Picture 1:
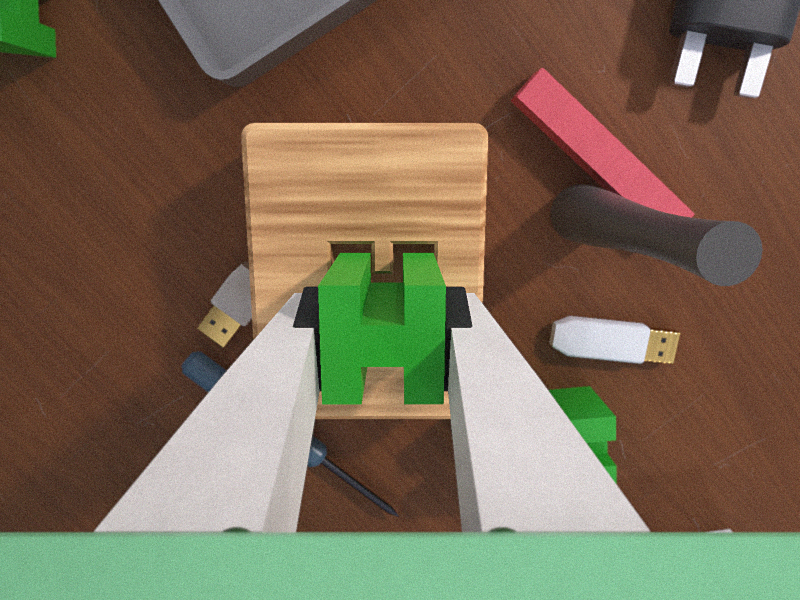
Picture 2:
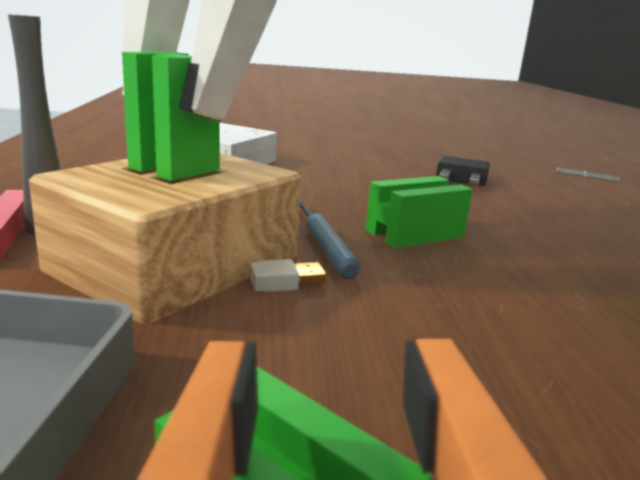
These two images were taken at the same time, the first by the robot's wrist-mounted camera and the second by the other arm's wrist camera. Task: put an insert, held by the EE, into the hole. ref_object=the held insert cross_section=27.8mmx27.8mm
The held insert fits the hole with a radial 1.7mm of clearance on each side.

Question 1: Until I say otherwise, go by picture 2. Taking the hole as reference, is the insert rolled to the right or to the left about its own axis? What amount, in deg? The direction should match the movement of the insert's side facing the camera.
0.0°
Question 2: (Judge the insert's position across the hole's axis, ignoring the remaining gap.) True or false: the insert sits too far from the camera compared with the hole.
True
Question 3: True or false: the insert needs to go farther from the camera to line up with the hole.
False
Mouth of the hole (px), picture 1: (382,295)
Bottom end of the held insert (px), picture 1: (387,298)
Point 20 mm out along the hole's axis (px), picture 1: (380,311)
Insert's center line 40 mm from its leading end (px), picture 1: (383,336)
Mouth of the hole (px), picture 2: (175,169)
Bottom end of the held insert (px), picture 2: (174,168)
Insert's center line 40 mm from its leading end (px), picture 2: (172,74)
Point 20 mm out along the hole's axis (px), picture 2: (174,124)
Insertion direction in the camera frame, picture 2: [-0.07, 0.93, 0.36]
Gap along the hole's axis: 0 mm
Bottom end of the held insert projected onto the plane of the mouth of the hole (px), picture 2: (174,169)
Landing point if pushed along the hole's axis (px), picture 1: (387,298)
